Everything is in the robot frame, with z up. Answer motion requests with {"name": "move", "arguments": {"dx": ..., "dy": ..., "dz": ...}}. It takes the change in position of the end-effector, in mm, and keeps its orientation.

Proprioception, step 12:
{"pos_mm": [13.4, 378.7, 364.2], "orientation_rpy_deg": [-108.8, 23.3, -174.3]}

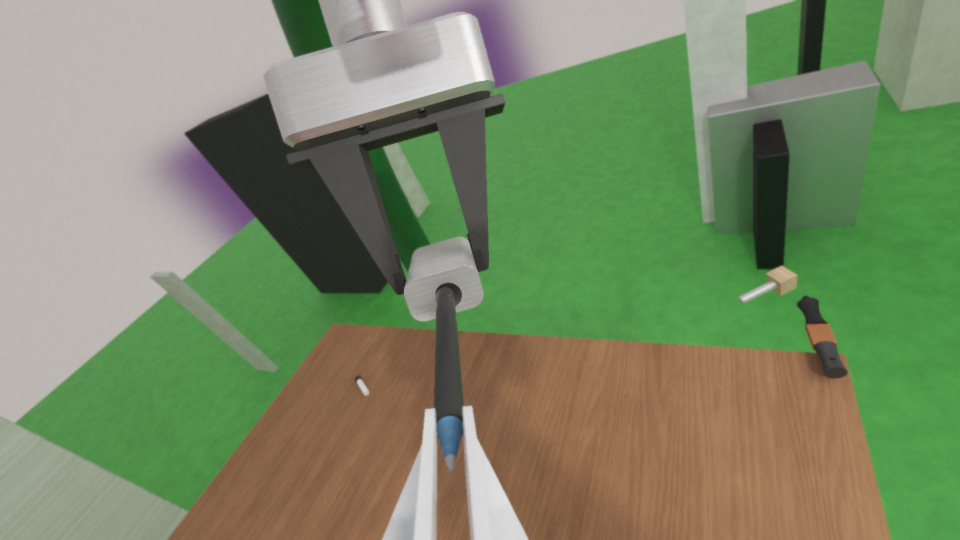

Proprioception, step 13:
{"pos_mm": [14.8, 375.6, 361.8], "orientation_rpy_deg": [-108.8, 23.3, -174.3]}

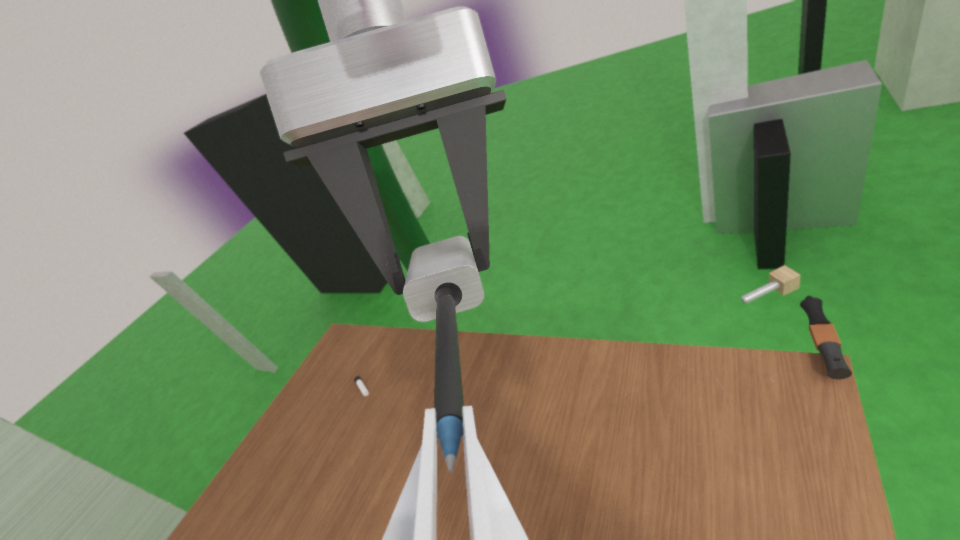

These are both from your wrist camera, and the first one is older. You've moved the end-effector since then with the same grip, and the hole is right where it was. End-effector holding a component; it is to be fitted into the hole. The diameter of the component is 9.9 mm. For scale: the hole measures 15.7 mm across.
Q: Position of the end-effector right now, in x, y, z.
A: [14.8, 375.6, 361.8]
